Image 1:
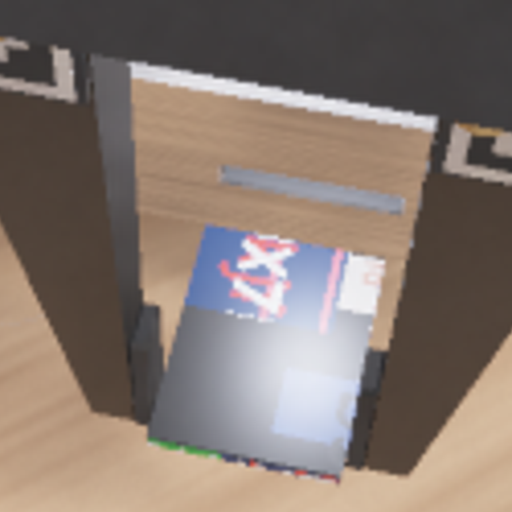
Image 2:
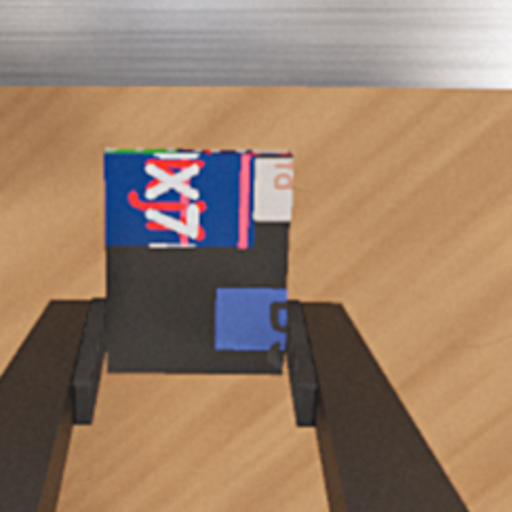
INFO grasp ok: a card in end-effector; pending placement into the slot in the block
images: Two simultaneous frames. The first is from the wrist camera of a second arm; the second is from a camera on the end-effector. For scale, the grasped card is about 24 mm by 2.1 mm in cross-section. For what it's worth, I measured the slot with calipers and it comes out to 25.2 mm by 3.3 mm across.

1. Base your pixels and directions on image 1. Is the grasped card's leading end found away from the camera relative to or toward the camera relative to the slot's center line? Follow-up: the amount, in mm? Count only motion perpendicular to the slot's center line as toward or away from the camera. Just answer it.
3.4 mm toward
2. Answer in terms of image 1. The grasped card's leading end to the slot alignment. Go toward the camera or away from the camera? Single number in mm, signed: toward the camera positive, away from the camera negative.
-3.4
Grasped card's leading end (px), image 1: (294, 245)
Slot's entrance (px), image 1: (311, 190)
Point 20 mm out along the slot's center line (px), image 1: (284, 309)
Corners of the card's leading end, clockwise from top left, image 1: (206, 223), (385, 258), (383, 267), (206, 232)
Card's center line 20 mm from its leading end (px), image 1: (263, 375)
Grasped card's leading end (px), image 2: (198, 151)
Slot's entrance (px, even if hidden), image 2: (200, 53)
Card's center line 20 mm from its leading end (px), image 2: (196, 292)
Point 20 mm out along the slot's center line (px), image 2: (200, 199)
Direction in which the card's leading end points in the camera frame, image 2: [0.02, -0.96, -0.27]
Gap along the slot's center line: 12.1 mm
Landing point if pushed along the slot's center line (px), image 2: (198, 59)
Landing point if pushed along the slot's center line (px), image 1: (311, 174)
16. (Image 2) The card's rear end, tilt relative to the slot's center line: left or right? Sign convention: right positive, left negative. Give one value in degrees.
-1
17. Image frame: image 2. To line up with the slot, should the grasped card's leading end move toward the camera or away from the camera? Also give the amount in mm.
3.4 mm away
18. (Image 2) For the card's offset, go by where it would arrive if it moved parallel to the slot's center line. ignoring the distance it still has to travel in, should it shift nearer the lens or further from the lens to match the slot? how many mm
further from the lens, 3.4 mm
